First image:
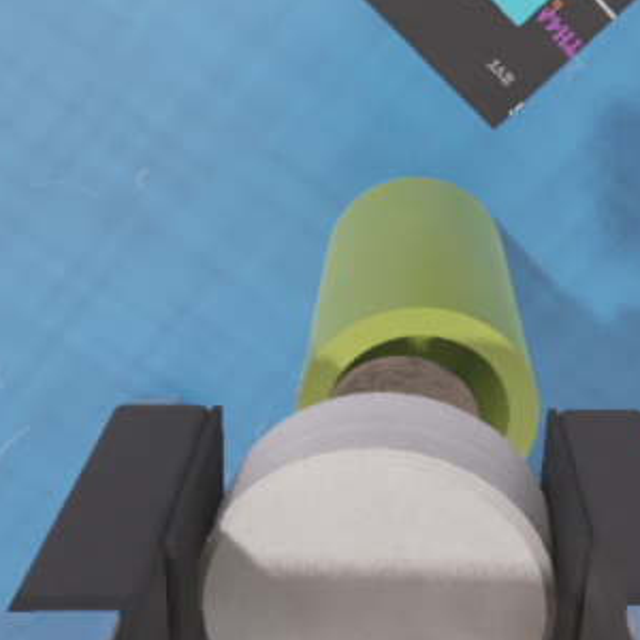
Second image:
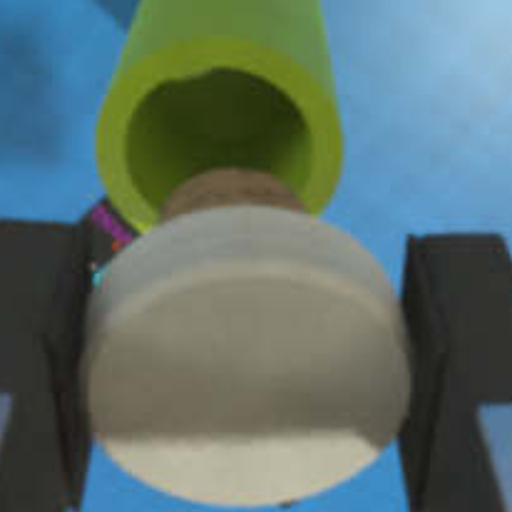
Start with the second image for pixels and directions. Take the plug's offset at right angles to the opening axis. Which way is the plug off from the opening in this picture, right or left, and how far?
Right, 2.5 mm
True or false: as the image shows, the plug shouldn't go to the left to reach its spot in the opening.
False
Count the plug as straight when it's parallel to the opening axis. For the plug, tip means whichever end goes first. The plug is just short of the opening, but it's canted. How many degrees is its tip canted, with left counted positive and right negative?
+4°
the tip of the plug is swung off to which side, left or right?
left
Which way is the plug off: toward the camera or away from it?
Away from the camera, 5.3 mm.
